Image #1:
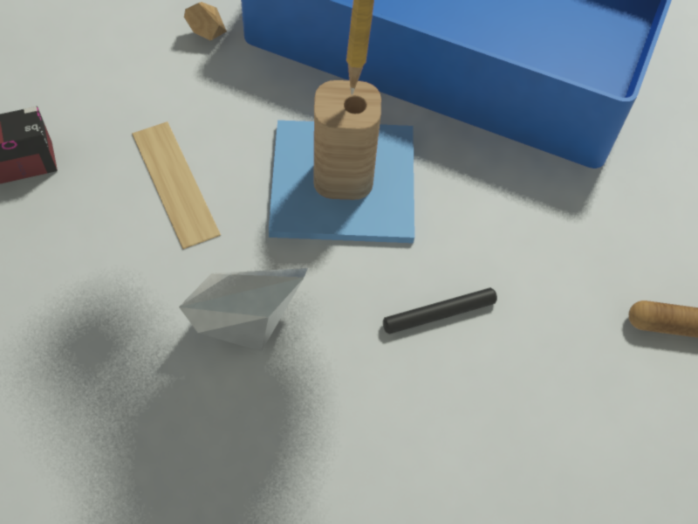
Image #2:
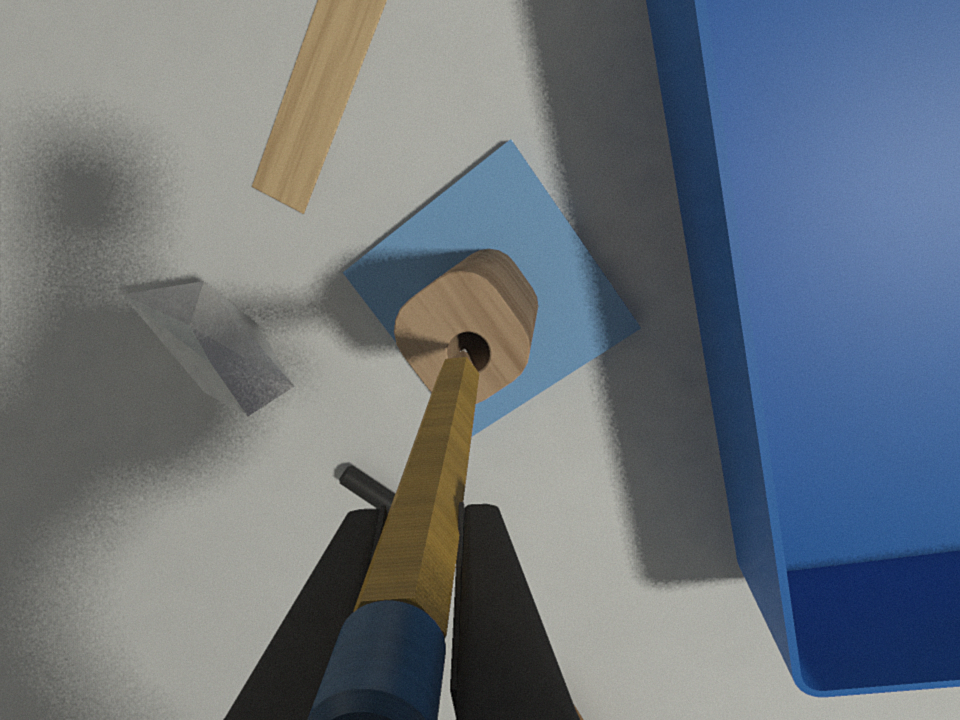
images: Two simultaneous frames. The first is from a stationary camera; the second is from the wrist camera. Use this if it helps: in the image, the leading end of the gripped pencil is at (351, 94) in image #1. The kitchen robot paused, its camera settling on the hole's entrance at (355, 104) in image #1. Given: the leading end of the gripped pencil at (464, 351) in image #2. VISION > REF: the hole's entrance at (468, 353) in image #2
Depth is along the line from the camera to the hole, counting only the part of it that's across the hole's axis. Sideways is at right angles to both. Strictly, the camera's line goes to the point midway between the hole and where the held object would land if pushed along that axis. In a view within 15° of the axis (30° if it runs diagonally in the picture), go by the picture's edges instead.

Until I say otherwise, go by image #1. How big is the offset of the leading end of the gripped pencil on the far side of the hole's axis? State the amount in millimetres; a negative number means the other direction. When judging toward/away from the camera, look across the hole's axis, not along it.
+1.3
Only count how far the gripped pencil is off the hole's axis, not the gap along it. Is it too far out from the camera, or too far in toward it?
Too far out from the camera, 1.3 mm.
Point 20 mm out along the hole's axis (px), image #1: (356, 78)
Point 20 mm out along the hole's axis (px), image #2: (455, 374)
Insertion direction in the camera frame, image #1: [-0.04, 0.50, 0.86]
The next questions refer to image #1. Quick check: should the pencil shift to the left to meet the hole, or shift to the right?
It should shift to the right.
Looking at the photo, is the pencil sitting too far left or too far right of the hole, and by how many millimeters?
Too far left, 2.0 mm
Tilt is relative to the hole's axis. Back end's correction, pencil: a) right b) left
b
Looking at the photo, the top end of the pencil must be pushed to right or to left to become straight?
left
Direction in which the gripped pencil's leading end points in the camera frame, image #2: [0.05, -0.26, 0.96]
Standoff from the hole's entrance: 6.6 mm
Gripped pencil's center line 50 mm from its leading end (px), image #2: (447, 420)
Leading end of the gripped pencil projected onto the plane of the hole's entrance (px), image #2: (467, 344)
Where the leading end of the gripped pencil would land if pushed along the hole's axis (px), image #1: (351, 102)
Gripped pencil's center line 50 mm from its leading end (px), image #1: (361, 16)
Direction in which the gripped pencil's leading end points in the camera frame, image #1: [-0.09, 0.57, 0.82]
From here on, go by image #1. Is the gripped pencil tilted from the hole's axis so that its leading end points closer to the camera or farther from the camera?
Closer
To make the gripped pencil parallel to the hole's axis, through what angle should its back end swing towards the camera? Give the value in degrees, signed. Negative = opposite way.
+4.7
